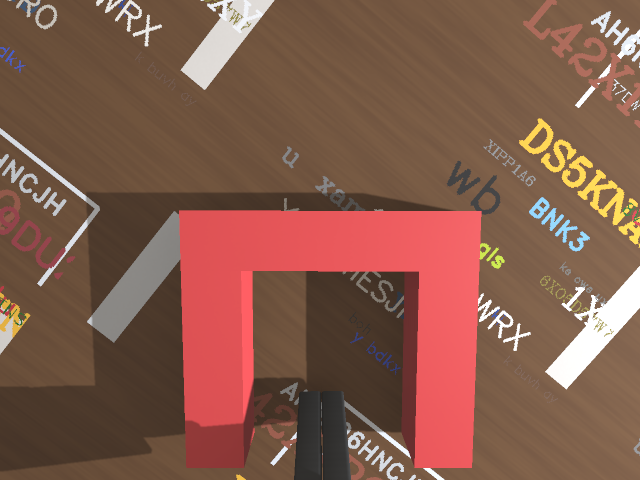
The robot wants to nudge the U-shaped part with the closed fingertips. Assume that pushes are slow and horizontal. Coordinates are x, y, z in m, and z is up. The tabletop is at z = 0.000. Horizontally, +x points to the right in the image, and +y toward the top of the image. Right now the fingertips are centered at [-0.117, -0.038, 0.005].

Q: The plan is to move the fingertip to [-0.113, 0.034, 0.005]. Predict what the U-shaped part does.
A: It slides along with almost no turn.

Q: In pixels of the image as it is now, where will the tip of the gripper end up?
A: [334, 174]

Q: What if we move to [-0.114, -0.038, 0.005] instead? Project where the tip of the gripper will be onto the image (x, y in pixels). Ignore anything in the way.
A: [329, 407]

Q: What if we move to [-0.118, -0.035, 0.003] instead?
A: [317, 394]

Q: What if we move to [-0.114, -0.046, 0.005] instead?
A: [329, 431]

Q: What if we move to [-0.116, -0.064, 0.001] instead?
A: [323, 474]
